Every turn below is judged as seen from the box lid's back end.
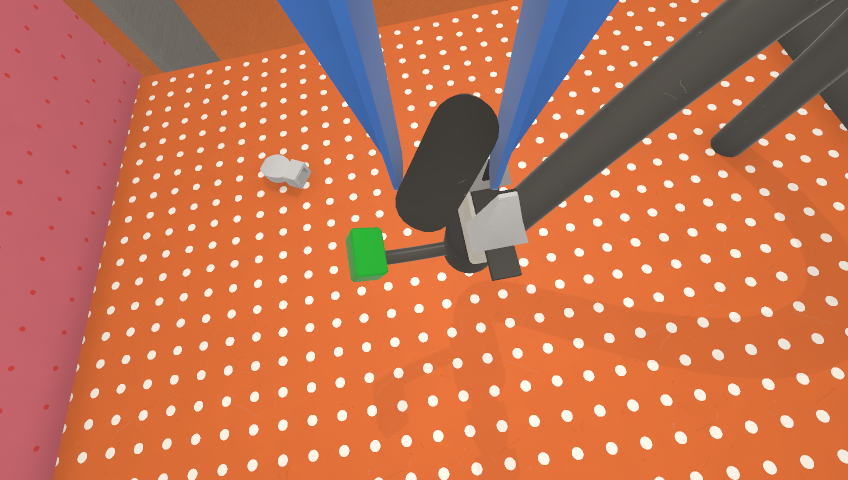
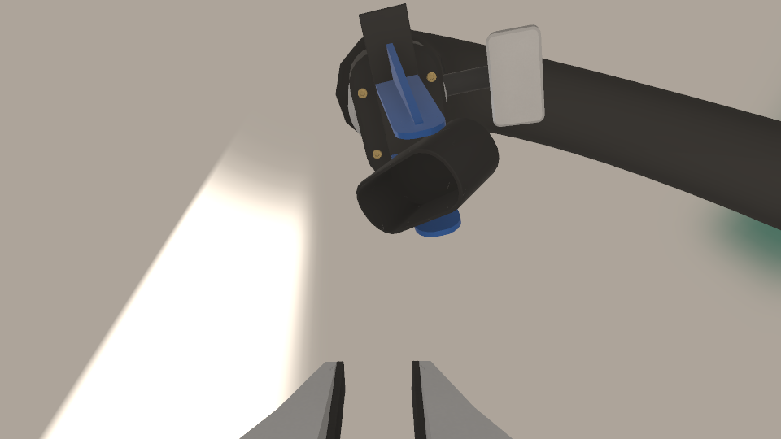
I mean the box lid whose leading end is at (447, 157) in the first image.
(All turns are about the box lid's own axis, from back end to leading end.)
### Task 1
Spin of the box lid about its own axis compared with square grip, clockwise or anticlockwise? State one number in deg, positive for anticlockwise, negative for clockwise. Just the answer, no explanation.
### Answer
-27
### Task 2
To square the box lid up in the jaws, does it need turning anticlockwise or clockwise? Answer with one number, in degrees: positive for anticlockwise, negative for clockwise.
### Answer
27
